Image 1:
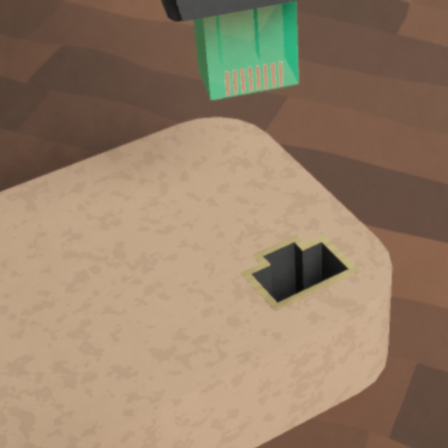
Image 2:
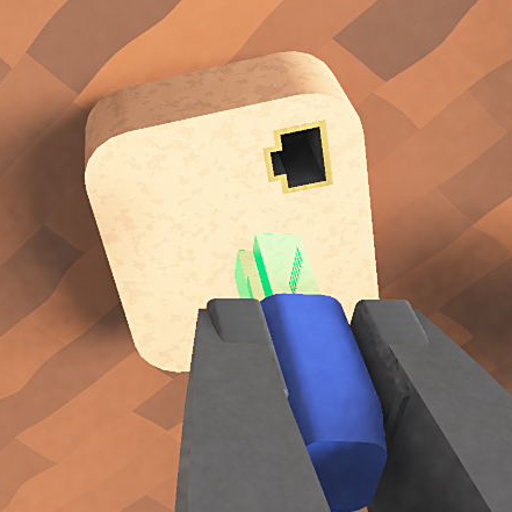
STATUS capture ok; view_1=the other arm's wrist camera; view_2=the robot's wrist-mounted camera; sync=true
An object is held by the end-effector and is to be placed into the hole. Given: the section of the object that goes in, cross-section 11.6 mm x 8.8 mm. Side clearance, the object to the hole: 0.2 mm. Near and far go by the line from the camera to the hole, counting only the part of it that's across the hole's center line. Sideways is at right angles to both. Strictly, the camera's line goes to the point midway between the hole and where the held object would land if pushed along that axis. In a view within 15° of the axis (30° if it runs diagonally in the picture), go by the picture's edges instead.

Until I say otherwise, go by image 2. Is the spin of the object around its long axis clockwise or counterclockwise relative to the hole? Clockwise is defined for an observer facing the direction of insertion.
clockwise
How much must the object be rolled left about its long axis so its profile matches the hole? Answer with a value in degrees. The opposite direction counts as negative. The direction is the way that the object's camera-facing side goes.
16.1
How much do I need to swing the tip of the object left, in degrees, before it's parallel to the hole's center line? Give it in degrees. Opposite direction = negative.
0.0
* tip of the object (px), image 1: [248, 79]
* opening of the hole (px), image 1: [300, 271]
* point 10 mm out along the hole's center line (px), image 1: [298, 217]
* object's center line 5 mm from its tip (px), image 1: [246, 45]
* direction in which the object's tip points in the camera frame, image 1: [-0.01, 0.69, 0.72]
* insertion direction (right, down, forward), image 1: [-0.01, 0.69, 0.72]
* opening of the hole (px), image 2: [303, 158]
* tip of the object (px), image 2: [271, 262]
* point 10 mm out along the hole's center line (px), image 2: [317, 189]
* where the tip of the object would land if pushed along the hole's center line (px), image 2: [243, 171]
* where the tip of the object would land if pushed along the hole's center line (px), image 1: [258, 229]
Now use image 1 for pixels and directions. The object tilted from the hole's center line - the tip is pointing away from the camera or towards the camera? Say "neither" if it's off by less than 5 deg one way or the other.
neither
